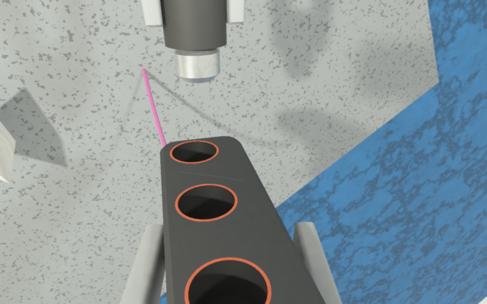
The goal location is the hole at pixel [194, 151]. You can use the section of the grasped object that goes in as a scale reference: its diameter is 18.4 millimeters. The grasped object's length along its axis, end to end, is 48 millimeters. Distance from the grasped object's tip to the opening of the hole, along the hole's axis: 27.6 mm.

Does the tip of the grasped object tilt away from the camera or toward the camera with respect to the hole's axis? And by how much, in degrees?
0°
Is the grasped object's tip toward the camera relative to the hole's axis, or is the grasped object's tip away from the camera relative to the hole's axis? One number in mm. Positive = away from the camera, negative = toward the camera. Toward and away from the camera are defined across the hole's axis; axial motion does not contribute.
12
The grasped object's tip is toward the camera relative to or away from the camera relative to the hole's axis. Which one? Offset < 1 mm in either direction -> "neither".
Away
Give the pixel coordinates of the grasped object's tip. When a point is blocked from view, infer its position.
(198,78)
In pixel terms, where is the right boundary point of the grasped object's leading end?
(214,77)
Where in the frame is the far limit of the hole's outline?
(193,141)
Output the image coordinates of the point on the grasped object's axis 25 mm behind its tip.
(194,13)
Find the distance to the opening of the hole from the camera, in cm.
14.2 cm
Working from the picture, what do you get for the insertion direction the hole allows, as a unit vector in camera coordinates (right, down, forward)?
[0.01, 0.88, 0.47]
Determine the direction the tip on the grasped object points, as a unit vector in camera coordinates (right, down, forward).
[0.01, 0.88, 0.47]
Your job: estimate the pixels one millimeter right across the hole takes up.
2.4
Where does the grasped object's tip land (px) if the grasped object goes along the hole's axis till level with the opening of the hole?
(203,138)
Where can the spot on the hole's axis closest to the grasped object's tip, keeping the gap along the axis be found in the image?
(188,87)
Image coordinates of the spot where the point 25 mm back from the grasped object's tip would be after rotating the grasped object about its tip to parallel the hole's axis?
(194,13)
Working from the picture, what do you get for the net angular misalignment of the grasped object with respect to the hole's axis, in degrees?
0°
